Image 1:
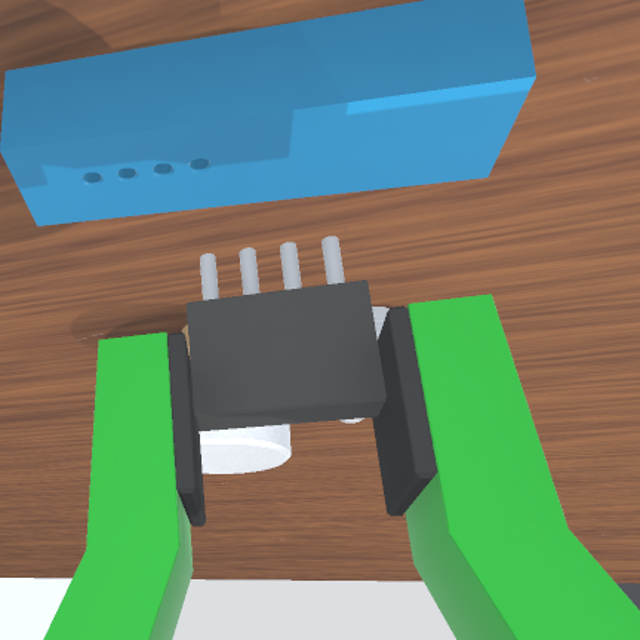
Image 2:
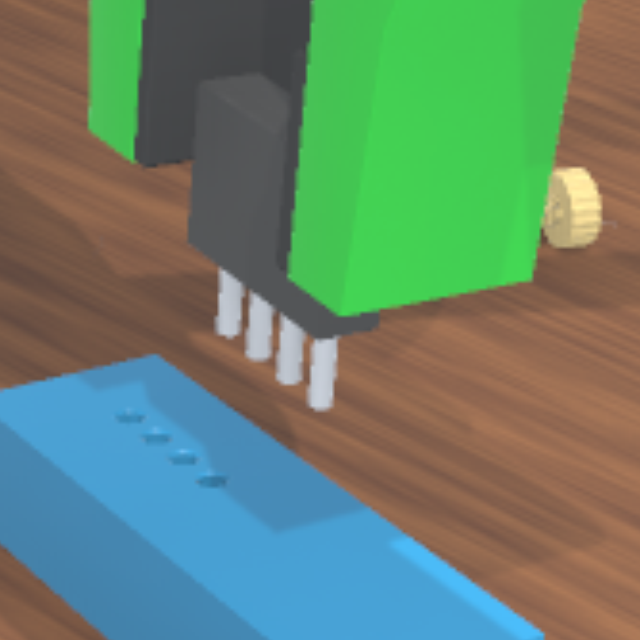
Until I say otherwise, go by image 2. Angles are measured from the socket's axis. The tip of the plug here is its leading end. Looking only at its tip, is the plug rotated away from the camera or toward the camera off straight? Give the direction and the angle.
Away from the camera, 2°
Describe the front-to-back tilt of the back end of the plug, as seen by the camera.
Leaning toward the camera
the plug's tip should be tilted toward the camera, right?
yes
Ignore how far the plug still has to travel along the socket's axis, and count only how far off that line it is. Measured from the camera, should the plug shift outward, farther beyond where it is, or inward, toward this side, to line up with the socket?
Outward
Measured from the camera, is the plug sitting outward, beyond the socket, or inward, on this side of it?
Inward
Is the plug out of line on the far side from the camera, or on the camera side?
On the camera side, 13 mm.
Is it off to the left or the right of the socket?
right
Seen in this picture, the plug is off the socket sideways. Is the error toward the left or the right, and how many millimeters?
Toward the right, 9 mm
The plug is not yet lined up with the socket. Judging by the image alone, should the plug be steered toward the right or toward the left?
Toward the left
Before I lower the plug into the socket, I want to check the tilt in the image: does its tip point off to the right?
No
